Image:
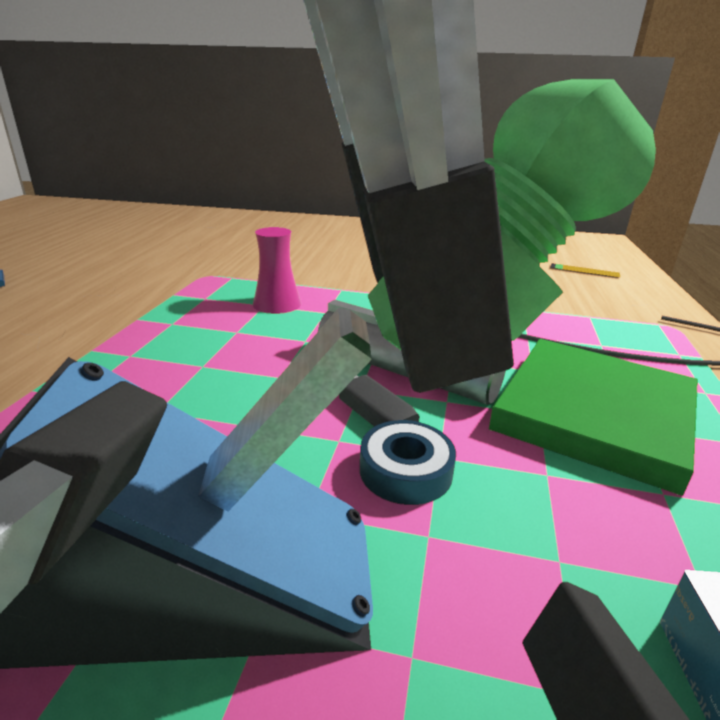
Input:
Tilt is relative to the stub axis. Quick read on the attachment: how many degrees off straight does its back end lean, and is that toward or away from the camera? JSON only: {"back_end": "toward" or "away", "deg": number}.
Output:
{"back_end": "away", "deg": 2.4}

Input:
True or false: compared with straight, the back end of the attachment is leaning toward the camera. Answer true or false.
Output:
false

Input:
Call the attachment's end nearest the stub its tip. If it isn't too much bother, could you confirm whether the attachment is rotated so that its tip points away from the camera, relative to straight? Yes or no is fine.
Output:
No

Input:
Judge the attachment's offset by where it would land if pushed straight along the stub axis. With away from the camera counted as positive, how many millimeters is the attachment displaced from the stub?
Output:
-8 mm

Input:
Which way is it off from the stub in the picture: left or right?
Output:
Right

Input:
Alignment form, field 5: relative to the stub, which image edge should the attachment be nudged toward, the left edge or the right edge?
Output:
Left edge
